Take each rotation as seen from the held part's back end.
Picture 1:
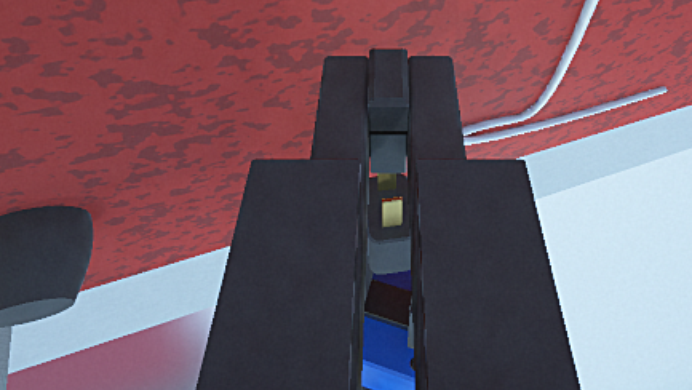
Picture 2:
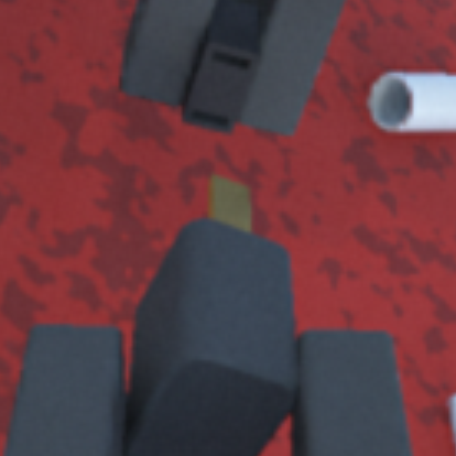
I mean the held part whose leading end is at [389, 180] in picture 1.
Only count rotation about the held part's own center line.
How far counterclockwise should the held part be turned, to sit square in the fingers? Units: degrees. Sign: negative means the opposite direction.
+23.7
